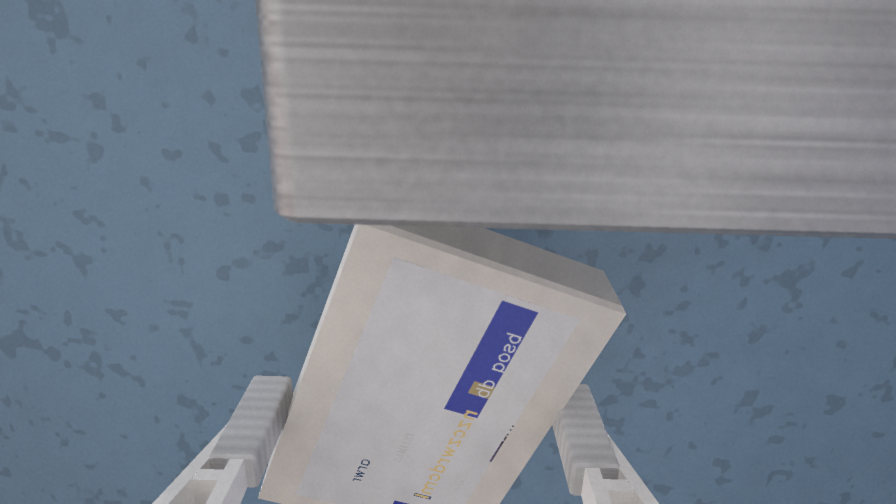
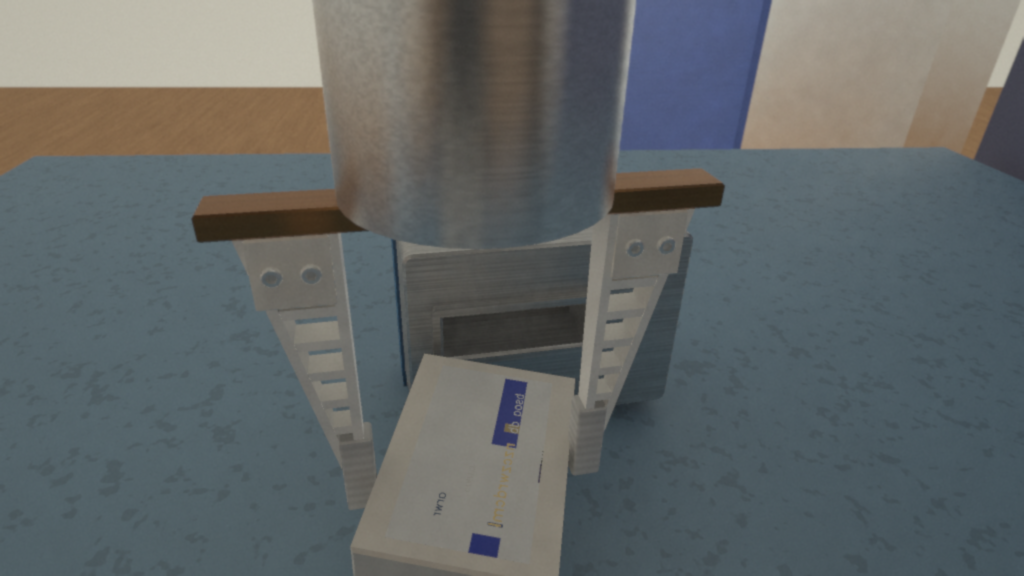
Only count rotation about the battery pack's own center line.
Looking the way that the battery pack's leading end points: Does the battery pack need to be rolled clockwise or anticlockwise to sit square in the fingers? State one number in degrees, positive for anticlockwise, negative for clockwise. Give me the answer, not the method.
+2
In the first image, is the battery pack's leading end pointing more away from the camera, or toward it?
Toward
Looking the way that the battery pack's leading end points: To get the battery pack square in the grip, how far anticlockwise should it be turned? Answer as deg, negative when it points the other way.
+2
